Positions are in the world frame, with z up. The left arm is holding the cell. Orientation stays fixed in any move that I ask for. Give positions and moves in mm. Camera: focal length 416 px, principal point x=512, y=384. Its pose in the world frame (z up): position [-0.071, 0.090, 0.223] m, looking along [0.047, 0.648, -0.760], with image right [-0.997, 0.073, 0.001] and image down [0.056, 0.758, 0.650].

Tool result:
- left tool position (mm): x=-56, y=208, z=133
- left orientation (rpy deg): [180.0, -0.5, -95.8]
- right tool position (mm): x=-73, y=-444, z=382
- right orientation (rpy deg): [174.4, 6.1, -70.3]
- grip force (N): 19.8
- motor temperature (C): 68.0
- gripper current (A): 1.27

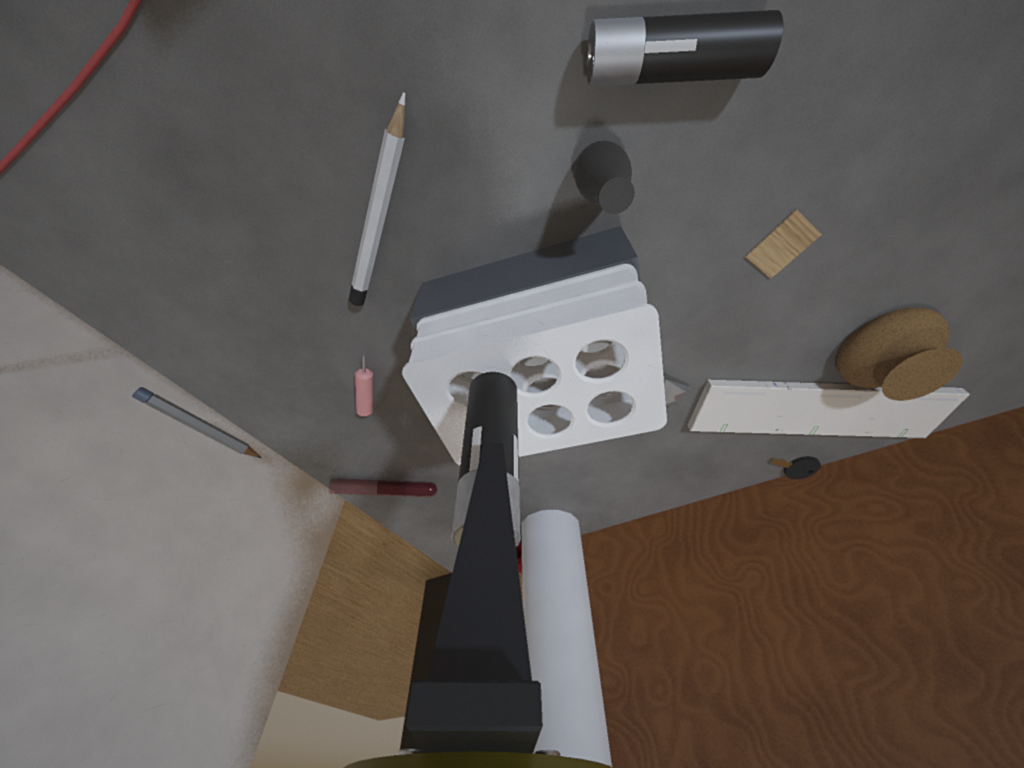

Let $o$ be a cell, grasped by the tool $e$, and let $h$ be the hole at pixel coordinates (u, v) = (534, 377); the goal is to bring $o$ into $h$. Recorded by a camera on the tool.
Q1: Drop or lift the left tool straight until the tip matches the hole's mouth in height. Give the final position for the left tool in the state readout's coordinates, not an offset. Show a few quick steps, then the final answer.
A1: Now at x=-56, y=208, z=133
Move by x=0, y=0, z=-9
x: -56 + 0 = -56
y: 208 + 0 = 208
z: 133 - 9 = 124
Answer: x=-56, y=208, z=124
